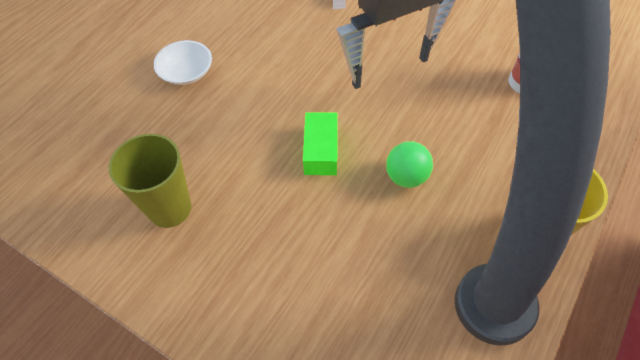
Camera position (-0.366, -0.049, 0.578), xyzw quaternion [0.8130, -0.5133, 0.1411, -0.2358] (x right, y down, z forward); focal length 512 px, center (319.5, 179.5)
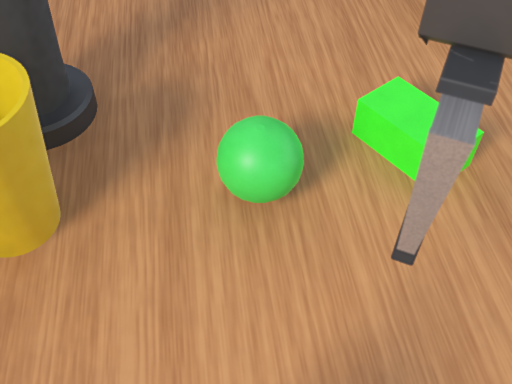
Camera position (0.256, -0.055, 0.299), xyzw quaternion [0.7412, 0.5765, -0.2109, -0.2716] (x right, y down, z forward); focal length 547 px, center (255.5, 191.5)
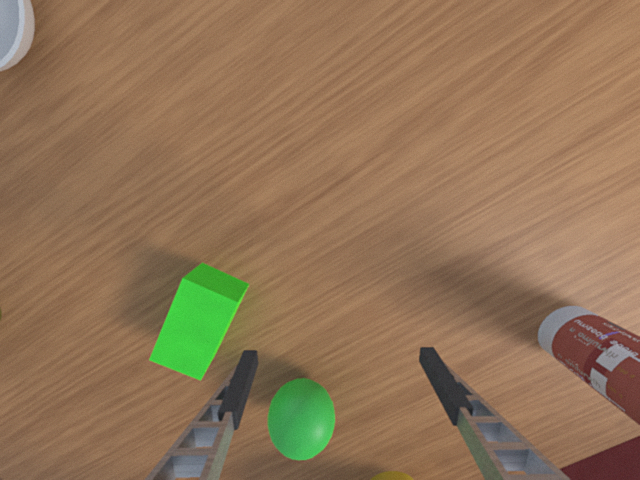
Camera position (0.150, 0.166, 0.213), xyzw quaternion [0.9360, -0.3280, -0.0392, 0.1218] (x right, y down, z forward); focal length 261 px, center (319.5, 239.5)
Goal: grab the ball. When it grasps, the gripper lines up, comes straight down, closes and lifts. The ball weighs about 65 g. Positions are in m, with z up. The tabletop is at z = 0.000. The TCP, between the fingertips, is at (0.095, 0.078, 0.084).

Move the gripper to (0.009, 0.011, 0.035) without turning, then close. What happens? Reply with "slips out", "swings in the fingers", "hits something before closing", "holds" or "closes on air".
holds
